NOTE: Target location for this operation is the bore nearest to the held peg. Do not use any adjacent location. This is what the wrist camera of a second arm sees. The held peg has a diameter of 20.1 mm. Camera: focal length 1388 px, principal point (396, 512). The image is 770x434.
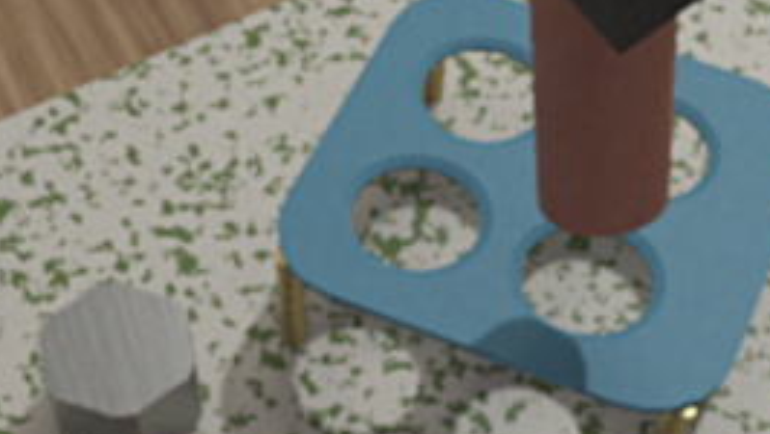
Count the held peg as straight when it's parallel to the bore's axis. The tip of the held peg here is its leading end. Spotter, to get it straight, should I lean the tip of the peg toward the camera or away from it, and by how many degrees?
Away from the camera, 12°
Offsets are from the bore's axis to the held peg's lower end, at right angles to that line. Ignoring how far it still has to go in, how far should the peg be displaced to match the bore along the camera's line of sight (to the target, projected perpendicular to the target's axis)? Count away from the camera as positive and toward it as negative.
+3.4 mm
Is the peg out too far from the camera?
No
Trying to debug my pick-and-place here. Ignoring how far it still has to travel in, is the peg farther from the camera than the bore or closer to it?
Closer
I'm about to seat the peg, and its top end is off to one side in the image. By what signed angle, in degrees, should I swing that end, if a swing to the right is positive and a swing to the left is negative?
11°
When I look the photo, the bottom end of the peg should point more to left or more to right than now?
left
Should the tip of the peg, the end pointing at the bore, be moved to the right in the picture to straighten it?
No
